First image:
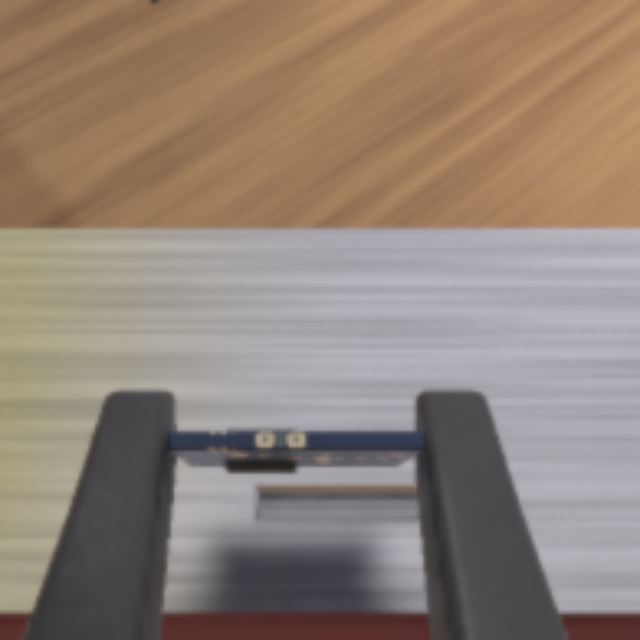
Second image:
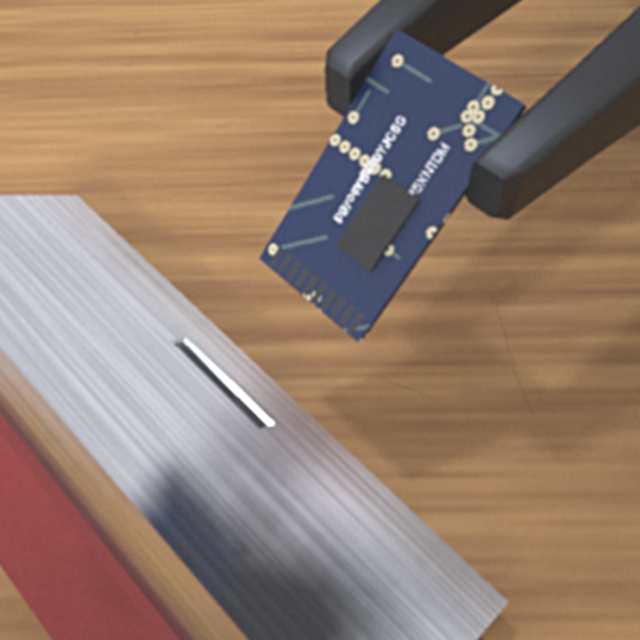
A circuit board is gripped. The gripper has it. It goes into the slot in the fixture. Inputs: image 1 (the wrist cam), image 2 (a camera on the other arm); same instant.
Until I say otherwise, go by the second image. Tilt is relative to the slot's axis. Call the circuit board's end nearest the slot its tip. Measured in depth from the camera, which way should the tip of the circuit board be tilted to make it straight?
Away from the camera
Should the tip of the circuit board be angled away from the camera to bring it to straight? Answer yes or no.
yes
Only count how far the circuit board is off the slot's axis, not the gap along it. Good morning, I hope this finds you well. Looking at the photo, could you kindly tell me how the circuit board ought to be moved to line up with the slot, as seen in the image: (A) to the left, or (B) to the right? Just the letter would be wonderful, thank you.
A
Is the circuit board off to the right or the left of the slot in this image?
The right
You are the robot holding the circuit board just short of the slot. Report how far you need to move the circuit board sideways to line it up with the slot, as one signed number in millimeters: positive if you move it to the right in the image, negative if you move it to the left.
-6.8 mm
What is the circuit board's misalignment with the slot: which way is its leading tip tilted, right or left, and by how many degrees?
Left, 5 degrees
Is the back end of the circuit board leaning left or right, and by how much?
Right, 5°
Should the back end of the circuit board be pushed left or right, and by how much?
Left, 5°
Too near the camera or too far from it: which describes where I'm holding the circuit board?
Too near the camera.
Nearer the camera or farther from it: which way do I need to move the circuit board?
Farther from it.
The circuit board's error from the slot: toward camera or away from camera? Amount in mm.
Toward camera, 3.6 mm.
